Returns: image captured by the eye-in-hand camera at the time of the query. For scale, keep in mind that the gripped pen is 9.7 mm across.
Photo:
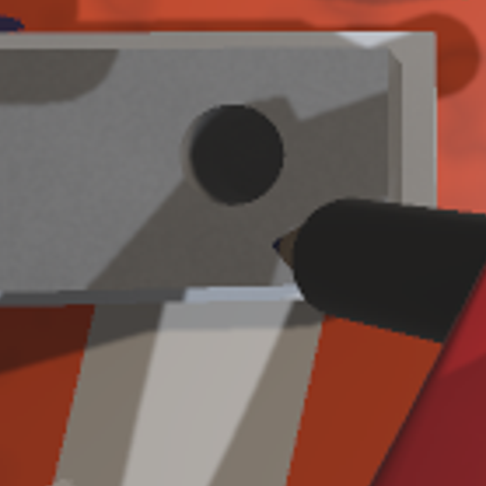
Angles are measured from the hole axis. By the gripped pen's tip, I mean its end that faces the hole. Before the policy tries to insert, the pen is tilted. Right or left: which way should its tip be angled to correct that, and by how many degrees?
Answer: Right, 29 degrees
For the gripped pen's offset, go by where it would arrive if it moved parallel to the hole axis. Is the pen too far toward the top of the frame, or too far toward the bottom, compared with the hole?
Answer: Too far toward the bottom
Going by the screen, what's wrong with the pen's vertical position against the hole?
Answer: It's low
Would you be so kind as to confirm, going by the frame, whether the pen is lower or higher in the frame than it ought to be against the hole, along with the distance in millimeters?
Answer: Lower, 8 mm
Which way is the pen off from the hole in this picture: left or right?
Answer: right
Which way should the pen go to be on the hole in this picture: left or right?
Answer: left
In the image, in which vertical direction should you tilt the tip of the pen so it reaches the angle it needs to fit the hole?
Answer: Down
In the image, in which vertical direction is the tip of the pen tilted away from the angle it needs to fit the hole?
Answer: Up
